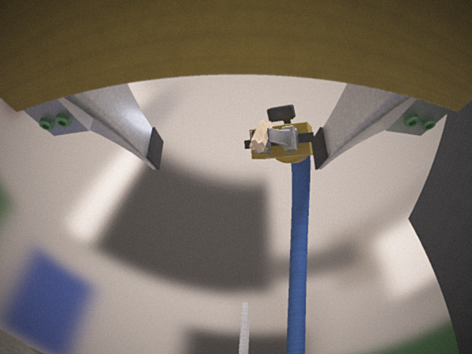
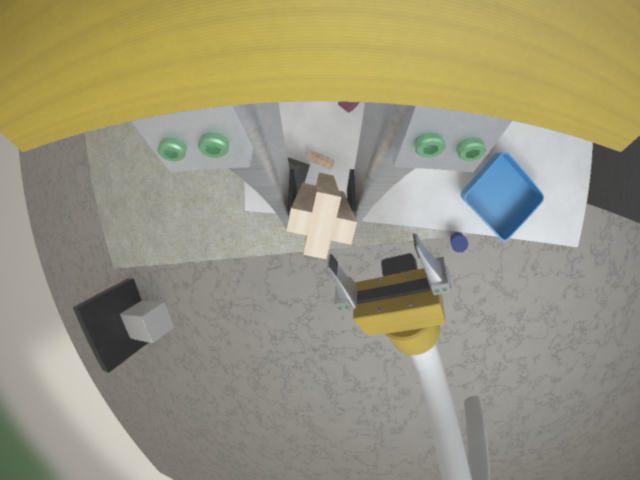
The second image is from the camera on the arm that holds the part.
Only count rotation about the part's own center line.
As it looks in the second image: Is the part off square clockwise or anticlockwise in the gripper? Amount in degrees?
clockwise, 12°
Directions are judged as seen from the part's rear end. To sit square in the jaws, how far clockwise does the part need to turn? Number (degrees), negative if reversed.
-12
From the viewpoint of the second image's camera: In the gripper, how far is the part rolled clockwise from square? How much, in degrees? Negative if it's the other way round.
12
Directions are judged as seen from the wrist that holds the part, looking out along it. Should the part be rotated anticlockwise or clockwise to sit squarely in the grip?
anticlockwise
